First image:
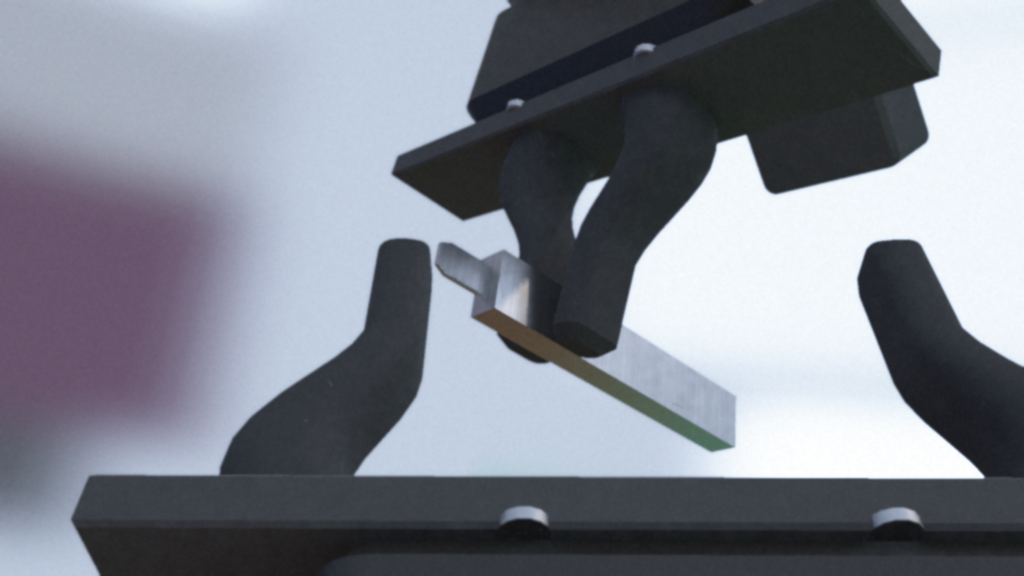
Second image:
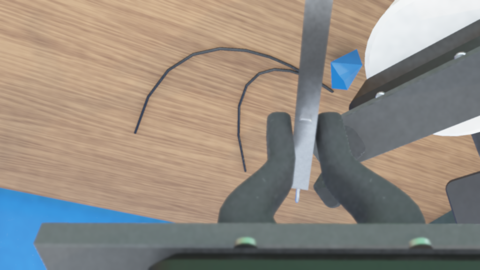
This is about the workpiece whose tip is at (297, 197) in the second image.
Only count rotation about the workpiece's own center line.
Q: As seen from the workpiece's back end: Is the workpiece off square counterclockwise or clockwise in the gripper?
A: clockwise
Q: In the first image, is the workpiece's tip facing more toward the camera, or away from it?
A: toward
